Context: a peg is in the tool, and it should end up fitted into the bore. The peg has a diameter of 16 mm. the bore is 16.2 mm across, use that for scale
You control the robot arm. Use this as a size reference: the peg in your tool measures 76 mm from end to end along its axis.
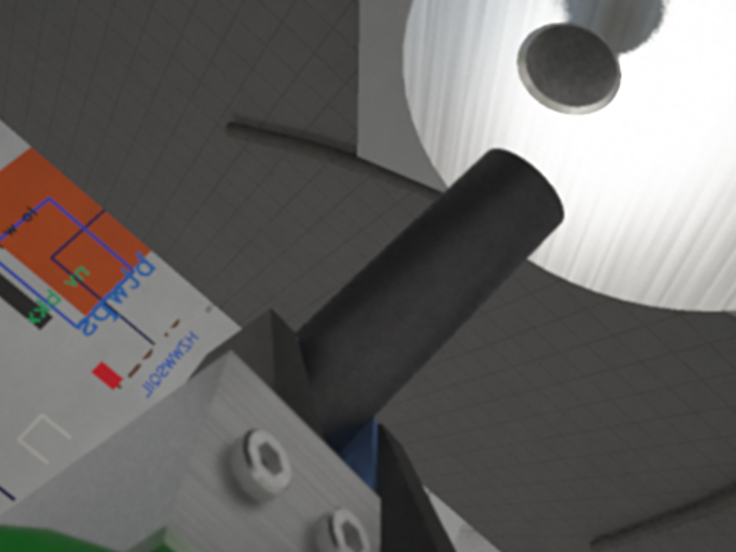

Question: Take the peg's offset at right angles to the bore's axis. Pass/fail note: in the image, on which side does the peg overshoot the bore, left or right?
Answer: Right
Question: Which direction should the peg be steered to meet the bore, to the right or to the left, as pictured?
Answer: It should be steered to the left.
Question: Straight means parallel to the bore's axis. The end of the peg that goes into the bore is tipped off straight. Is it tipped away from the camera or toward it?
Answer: toward
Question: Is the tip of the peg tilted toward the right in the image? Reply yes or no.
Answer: yes
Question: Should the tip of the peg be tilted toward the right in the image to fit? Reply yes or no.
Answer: no
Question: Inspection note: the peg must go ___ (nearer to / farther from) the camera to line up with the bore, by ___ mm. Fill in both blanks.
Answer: Nearer to, 4 mm
